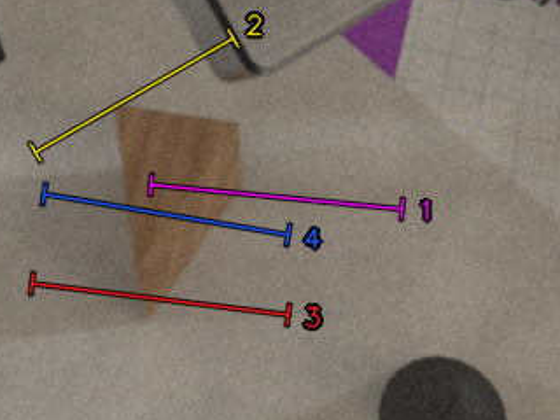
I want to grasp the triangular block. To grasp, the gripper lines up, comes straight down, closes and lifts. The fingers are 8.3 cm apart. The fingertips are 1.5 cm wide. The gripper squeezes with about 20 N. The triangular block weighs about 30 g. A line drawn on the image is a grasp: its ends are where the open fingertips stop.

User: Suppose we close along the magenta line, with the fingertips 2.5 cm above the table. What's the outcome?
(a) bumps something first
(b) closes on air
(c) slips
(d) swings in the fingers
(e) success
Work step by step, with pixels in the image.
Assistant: Open fingertips: (150, 184) and (402, 209)
Way in: a finger hits the triangular block at (123, 179).
Answer: a
